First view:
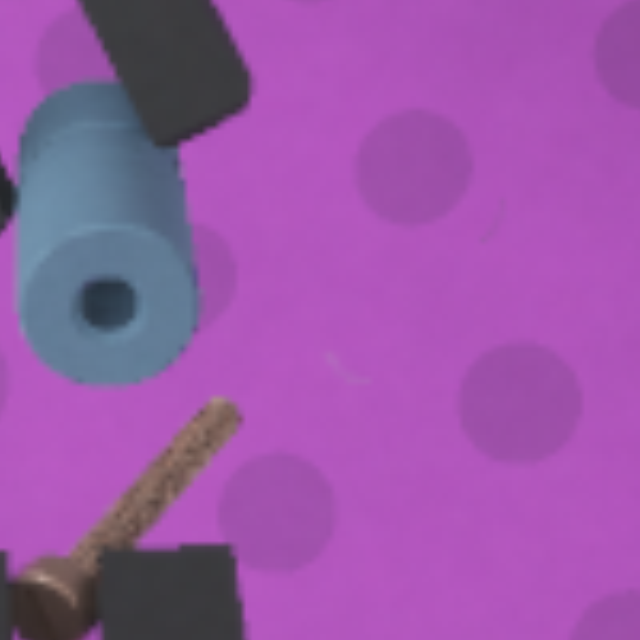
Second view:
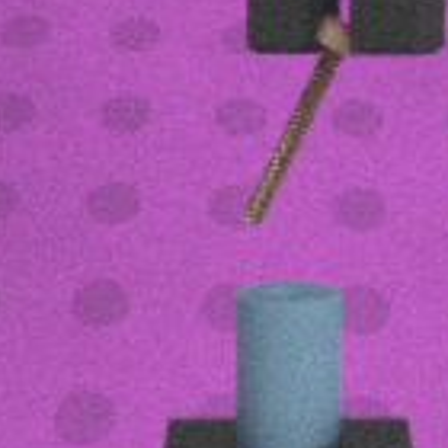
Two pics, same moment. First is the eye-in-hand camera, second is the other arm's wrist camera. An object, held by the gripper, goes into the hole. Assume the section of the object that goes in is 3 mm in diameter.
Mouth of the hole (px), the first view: (109, 309)
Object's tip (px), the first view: (223, 414)
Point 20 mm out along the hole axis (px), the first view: (119, 447)
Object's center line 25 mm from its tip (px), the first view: (59, 597)
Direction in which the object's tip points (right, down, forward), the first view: [0.43, -0.40, 0.81]
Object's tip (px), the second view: (251, 220)
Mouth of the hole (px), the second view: (288, 291)
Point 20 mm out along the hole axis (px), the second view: (288, 126)
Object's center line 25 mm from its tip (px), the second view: (337, 43)
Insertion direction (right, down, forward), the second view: [0.00, 0.98, 0.21]
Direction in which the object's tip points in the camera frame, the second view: [-0.42, 0.82, 0.39]
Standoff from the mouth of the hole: 8 mm
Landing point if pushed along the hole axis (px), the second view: (251, 278)
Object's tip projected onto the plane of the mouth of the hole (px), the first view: (216, 363)
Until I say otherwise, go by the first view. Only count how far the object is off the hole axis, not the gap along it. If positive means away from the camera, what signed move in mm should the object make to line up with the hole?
-5 mm
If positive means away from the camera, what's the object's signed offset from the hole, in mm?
+5 mm
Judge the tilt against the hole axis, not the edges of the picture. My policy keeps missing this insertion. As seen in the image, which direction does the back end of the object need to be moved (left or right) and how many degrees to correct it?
Right, 28 degrees
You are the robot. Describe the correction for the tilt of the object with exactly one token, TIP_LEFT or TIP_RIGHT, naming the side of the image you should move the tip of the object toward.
TIP_LEFT
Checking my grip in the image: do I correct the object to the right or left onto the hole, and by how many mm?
Left, 7 mm
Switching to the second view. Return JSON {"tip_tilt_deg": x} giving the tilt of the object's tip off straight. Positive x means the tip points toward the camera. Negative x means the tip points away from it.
{"tip_tilt_deg": -13}
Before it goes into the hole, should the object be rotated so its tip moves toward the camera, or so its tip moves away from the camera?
It should be rotated so its tip moves toward the camera.
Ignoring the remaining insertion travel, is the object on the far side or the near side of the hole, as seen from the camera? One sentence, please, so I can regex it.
It is on the far side.
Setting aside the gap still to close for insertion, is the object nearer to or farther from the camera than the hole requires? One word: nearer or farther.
farther
